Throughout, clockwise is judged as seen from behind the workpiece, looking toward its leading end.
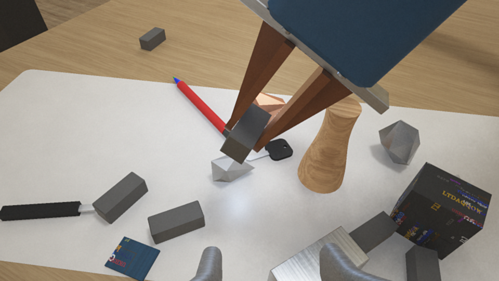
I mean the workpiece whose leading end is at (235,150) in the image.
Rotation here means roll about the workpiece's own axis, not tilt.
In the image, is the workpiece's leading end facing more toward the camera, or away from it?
toward
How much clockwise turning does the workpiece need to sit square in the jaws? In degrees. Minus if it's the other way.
-6
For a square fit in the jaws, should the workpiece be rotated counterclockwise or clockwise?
counterclockwise
